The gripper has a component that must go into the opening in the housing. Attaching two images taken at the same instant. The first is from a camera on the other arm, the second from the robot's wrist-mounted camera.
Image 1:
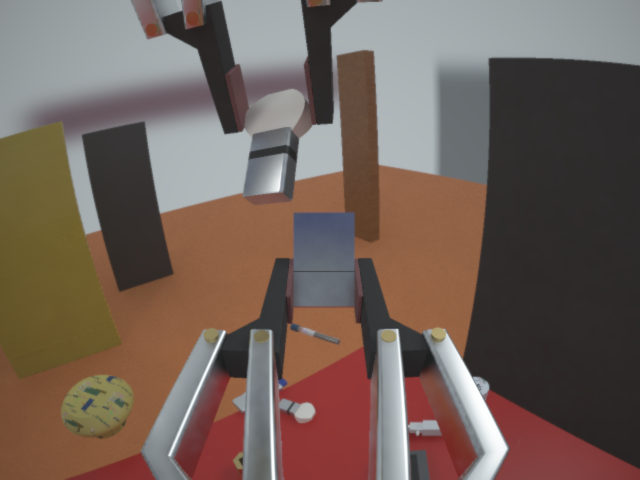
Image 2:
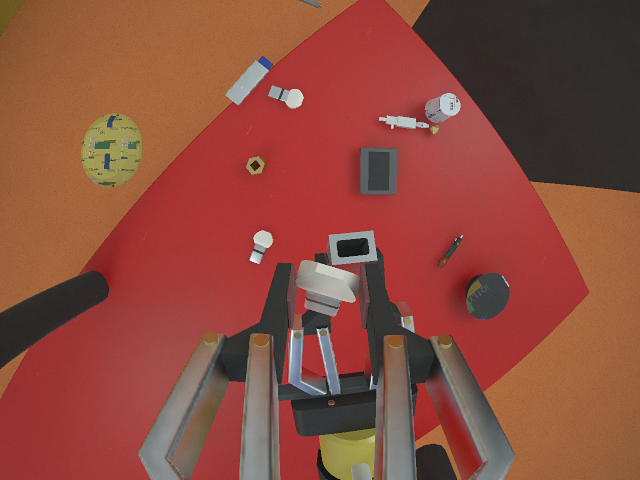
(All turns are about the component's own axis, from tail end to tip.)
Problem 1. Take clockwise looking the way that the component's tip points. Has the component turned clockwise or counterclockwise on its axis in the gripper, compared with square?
Clockwise
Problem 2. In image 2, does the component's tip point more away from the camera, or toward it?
Away
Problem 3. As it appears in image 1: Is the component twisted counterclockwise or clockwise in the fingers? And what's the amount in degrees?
16° counterclockwise
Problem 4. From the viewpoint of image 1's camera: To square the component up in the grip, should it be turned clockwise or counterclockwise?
Clockwise
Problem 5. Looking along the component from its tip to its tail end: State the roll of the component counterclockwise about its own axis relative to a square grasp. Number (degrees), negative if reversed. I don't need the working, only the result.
16
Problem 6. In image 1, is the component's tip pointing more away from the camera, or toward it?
Toward
